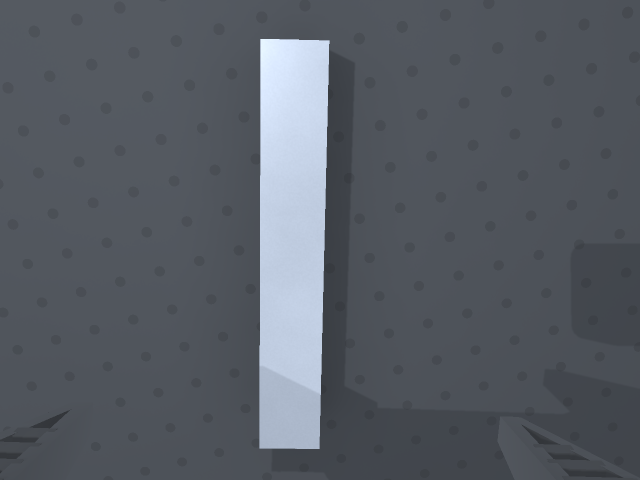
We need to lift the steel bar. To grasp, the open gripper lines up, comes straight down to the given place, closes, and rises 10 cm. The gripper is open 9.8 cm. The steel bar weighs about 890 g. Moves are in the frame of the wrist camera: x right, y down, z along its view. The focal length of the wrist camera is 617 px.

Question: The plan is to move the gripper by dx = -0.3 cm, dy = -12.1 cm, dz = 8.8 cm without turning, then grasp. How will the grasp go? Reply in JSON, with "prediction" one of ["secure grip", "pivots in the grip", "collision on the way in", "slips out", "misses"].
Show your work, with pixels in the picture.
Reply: Open fingertips: (168, 33) and (424, 45)
Their height above the table: 1.2 cm
Way in: clear.
The fingers overlap it by 1.7 cm from their tips.
Width at the pads: 2.4 cm
Once gripped, the pads press on it head-on.
Weight: about 890 g
Center of mass: (293, 249), 8.0 cm horizontally from the middle of where it's gripped
That's more twist than the pads can resist.
Answer: {"prediction": "pivots in the grip"}
